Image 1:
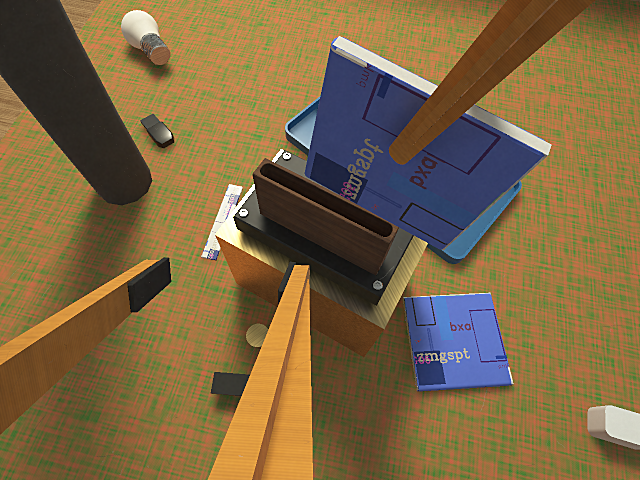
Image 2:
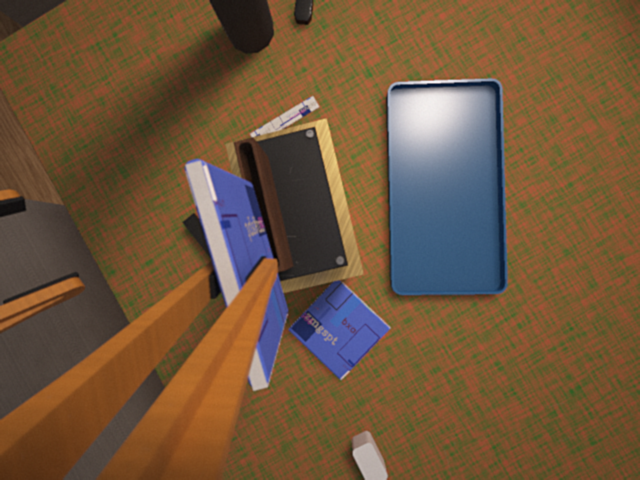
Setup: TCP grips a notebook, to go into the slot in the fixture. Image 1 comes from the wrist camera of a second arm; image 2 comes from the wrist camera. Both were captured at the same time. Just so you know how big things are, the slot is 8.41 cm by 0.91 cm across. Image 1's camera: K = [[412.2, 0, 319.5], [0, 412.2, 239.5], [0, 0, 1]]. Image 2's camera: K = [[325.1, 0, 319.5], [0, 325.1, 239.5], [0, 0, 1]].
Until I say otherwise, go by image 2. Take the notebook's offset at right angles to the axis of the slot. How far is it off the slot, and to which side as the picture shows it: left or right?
7 mm to the right
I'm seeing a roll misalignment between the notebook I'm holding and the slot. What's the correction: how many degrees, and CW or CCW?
2° CW
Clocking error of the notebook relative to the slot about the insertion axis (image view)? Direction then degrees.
CCW 2 deg
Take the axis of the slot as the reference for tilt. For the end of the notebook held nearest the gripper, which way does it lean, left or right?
right
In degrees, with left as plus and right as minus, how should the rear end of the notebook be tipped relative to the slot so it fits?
+3°
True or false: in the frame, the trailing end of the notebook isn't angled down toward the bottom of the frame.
False
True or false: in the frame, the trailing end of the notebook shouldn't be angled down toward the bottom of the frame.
True
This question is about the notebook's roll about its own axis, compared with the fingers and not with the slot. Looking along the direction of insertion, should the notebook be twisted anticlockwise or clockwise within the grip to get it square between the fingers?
clockwise
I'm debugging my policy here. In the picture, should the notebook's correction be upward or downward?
Upward
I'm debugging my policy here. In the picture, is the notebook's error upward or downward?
Downward
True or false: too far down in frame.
True
